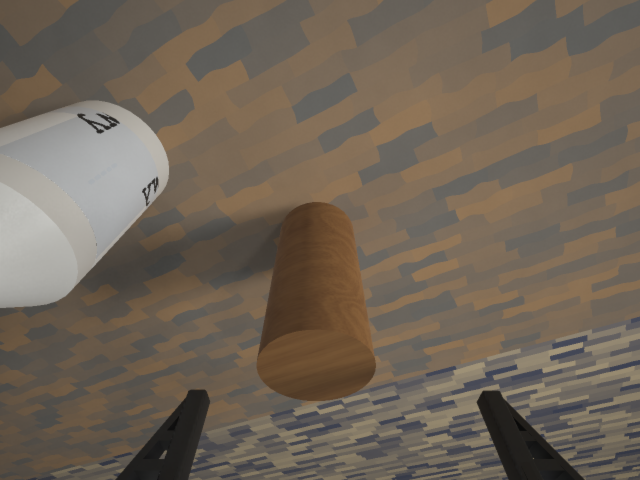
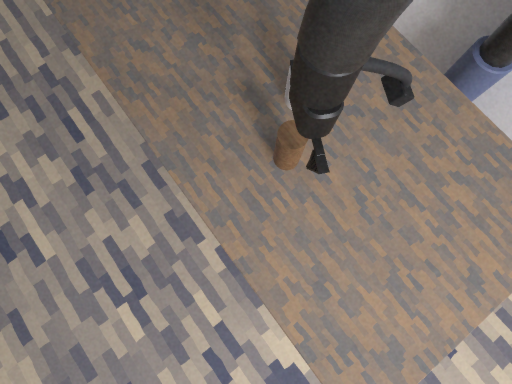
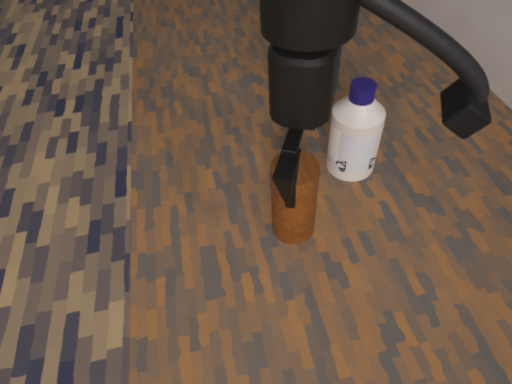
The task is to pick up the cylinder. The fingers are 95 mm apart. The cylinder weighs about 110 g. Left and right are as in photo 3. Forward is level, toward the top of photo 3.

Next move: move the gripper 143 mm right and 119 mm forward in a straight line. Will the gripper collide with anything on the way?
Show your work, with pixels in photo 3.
Path of the gripper's tip: (301, 163) to (423, 82)
Height above the table: 115 mm to 115 mm
After 69 mm, a finger hits the bottle at (361, 91).
Answer: Yes
